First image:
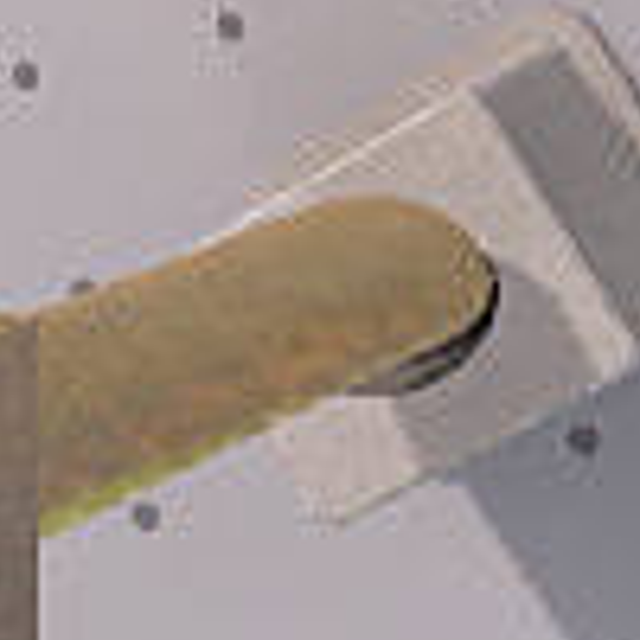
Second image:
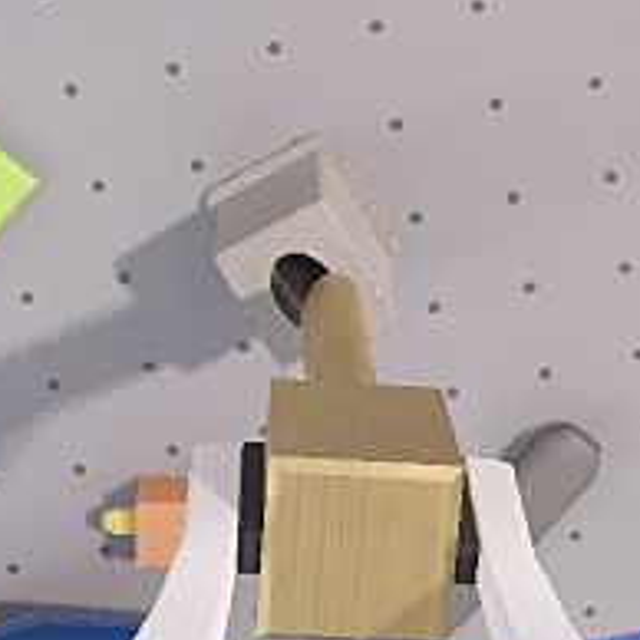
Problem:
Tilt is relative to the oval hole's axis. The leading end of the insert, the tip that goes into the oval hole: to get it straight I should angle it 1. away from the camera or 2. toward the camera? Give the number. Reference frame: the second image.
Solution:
2
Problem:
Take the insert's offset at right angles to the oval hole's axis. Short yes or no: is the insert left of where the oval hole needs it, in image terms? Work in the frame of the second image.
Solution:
No
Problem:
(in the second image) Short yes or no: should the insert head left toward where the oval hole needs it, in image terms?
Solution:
Yes
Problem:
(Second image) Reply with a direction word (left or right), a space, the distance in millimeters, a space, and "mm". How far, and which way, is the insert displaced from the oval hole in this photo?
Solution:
right 3 mm
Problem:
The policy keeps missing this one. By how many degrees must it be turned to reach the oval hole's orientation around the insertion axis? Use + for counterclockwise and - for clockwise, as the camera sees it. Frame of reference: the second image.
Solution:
33.6°
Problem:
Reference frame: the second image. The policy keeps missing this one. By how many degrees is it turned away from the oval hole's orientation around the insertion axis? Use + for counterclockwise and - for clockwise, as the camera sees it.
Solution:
-33.6°
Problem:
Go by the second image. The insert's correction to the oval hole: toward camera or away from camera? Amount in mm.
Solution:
Toward camera, 1 mm.
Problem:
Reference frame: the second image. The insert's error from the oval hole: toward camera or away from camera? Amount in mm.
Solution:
Away from camera, 1 mm.
